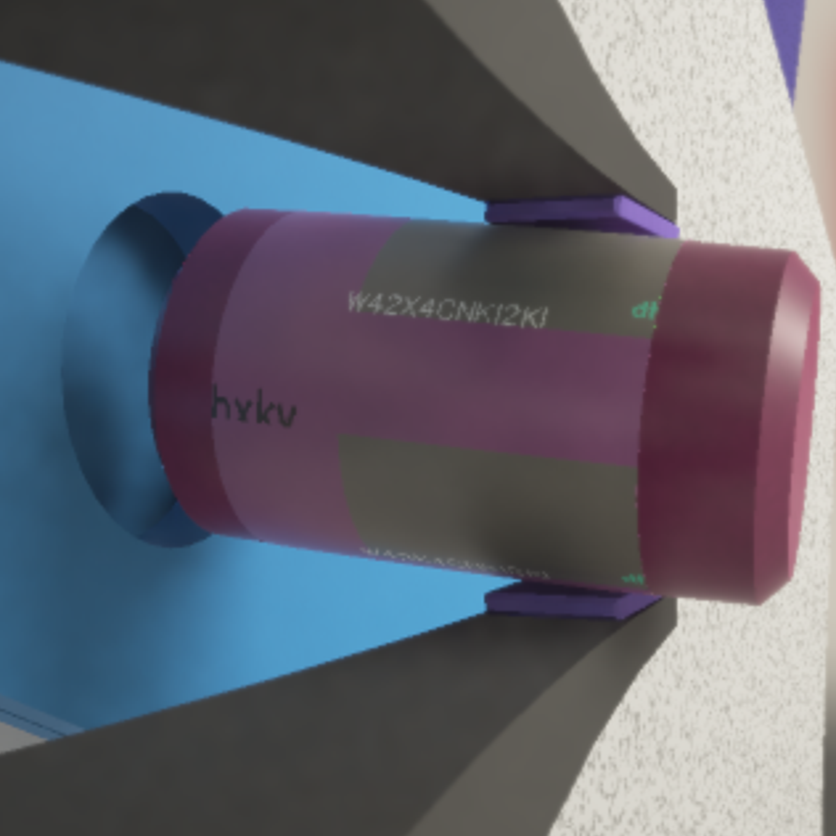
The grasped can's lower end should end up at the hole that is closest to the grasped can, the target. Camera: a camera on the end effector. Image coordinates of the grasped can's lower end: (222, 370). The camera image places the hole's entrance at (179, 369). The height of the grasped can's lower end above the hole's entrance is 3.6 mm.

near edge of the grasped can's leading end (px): (148, 373)
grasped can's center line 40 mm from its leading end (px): (705, 421)
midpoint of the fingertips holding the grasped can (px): (617, 407)
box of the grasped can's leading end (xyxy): [148, 233, 285, 506]
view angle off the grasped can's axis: 58 degrees
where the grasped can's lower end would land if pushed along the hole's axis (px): (190, 370)
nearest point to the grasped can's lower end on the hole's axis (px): (212, 369)
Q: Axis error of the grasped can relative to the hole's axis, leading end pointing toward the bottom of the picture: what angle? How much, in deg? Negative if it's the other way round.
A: -6
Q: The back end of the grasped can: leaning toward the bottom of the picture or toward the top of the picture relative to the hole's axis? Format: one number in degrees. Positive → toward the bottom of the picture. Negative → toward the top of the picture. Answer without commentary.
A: 6
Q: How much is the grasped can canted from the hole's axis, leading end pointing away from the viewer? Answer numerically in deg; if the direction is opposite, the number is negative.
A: -6
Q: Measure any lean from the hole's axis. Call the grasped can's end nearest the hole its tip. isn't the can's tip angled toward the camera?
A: yes
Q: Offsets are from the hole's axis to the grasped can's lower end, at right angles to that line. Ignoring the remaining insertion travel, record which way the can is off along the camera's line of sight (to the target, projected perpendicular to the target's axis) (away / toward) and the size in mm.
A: Away, 1.4 mm
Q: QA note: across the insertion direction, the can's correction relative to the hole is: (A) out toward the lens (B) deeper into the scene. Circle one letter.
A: A
